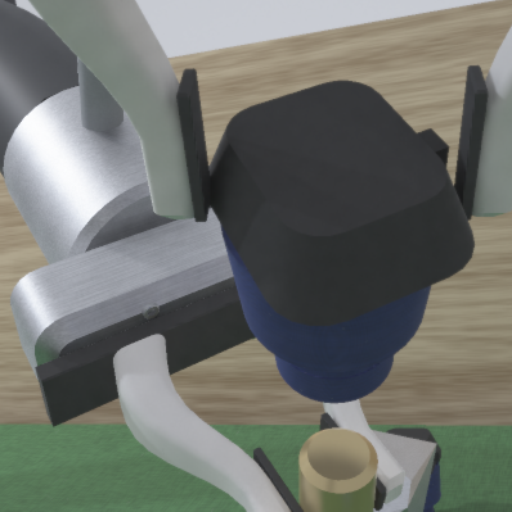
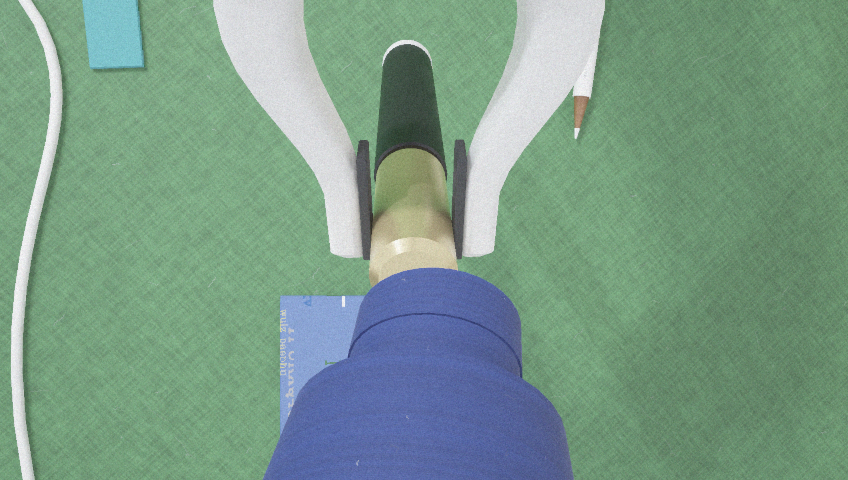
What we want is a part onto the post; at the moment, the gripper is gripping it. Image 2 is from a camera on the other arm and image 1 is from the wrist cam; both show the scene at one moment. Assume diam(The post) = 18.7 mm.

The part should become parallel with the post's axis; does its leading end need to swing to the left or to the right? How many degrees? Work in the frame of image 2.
Left, 8°
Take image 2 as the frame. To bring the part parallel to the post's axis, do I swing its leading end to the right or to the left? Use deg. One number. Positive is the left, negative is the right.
+8
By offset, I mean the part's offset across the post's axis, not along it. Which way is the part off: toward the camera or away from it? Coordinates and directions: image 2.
Toward the camera, 8.1 mm.
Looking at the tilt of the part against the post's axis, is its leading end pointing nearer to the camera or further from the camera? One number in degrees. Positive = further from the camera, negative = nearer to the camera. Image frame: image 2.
-8
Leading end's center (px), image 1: (334, 351)
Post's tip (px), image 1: (338, 453)
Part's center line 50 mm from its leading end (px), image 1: (333, 194)
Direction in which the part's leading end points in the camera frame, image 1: [0.02, 0.71, 0.70]
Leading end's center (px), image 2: (438, 326)
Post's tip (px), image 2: (413, 280)
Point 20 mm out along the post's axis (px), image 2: (415, 346)
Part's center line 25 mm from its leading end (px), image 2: (423, 464)
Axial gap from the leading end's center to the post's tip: 24.3 mm
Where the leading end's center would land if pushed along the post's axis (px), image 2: (432, 246)
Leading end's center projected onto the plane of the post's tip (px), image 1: (331, 423)
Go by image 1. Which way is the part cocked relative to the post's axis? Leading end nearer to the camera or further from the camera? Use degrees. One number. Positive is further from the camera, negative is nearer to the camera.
+11
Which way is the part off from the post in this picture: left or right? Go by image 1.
left
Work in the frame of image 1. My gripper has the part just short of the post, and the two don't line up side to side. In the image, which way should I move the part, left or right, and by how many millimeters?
Right, 1.9 mm
